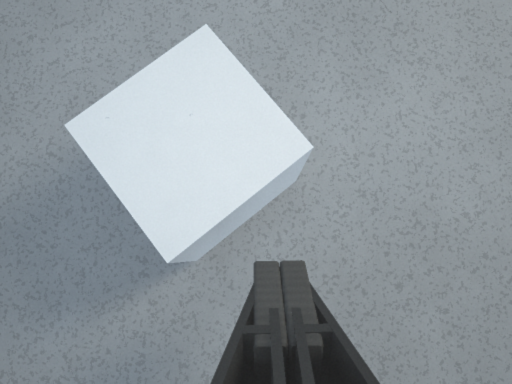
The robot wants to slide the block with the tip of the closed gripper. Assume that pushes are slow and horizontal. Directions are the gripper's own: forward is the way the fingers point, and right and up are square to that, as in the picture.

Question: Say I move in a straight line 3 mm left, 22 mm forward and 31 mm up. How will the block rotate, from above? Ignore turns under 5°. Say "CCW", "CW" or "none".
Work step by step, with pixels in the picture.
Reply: The push goes from (278, 287) to (264, 157).
In the picture, it goes mostly up.
The center of mass is at (200, 158). Projected to the push's height, it's at (193, 144).
The push's line passes right of the center of mass.
Pushing up, right of the center of mass, turns it counterclockwise.
Answer: CCW

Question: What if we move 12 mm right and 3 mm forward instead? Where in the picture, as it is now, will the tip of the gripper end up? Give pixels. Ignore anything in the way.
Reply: (317, 279)

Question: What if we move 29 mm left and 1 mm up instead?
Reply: (175, 286)

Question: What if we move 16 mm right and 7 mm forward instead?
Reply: (330, 270)

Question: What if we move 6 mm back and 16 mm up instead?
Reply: (281, 253)

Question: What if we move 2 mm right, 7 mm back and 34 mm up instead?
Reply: (289, 186)

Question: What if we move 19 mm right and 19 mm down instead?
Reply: (338, 334)

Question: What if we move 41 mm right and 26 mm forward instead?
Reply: (391, 235)
